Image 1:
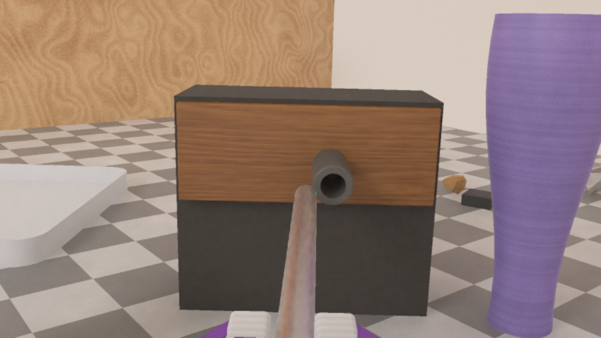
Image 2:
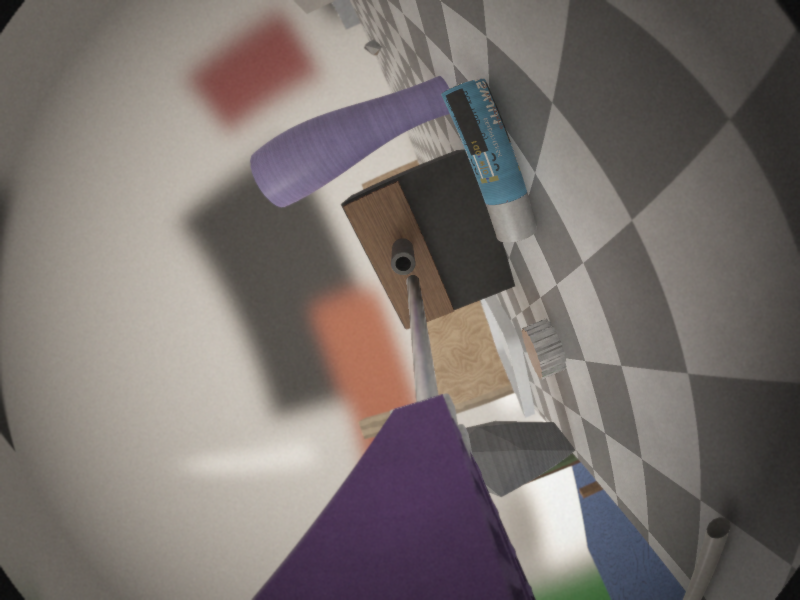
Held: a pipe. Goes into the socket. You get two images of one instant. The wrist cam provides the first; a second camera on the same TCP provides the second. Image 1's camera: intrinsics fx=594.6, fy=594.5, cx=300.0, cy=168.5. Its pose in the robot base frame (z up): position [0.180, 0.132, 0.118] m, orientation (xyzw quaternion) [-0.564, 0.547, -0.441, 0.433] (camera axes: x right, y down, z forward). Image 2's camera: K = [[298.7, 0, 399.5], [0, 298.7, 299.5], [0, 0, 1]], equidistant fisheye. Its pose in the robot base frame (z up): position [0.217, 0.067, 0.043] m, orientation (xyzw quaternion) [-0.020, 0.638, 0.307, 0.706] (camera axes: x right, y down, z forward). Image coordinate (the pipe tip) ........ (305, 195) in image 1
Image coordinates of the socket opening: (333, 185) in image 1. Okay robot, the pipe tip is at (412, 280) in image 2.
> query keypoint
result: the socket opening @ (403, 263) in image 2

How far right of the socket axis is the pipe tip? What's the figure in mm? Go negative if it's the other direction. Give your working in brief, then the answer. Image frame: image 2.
Tip at (412, 280), socket at (403, 263)
Gap along the axis ≈ 6.2 mm
Pushed straight in, it lands at (412, 276)
Its miss has a component of 8.4 px right
Scale that way ≈ 1.75 px/mm
Offset = 8.4 / 1.75 = 4.8 mm
Final answer: +4.8
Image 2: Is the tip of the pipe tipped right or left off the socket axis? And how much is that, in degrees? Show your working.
Tip at (412, 280)
50 mm back along its center line: (419, 331)
If it were straight, that would be at (417, 330)
The difference has a component of 1.5 px right
At about 2.44 px/mm, that's 1.5 / 2.44 = 0.6 mm
Its rear end leans asin(0.6 / 50) = 1° that way, so its tip points left
Final answer: 1 degree left
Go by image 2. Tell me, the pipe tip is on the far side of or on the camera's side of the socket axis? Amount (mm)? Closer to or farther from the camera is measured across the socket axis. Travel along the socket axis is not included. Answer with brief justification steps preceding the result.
Image 2: tip at (412, 280), socket at (403, 263)
Image 1: tip at (305, 195), socket at (333, 185)
Let g be the gap along the axis, d the offset away from image 2's camera, and s the offset to the right in image 2
s ≈ 4.8 mm
In image 2 it looks 9.6 mm out along the axis: 0.35 g + 0.94 d - 0.04 s = 9.6
In image 1 it looks 1.6 mm out along the axis: 0.27 g - 0.49 d + 0.83 s = 1.6
Solving: g = 6.0 mm, d = 8.2 mm
Final answer: 8.2 mm to the far side
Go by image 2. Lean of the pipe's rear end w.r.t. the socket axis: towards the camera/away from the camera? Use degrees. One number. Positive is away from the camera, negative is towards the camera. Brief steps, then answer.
If it were straight, the pipe would be seen about 24° from end-on
It's seen about 25° from end-on
Its rear end leans 25 - 24 = 1° away from the camera, so its tip points towards the camera
Final answer: +1
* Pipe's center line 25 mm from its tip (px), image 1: (303, 219)
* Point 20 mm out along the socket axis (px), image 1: (335, 203)
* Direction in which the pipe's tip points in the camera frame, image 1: [0.03, -0.24, 0.97]
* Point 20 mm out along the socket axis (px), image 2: (403, 277)
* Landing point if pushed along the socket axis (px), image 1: (305, 190)
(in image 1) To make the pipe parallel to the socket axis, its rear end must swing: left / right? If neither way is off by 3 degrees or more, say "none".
none
